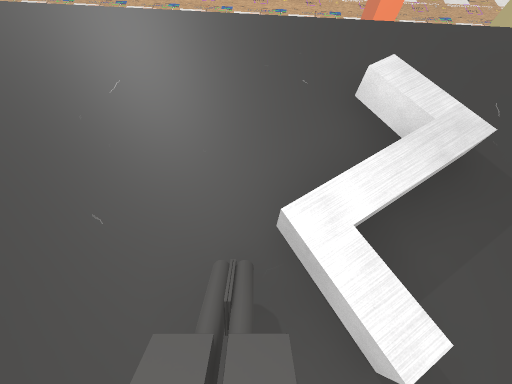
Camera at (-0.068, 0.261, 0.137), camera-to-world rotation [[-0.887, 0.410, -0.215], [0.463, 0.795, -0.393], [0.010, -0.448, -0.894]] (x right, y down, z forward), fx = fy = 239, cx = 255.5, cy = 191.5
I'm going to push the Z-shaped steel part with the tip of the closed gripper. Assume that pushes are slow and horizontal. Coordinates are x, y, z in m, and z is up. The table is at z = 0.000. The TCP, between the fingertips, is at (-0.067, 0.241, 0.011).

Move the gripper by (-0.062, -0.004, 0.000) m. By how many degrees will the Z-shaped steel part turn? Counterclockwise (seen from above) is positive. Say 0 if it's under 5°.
0

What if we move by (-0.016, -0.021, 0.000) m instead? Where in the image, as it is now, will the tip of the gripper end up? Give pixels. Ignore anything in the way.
(242, 224)

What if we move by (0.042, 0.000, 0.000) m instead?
(152, 317)
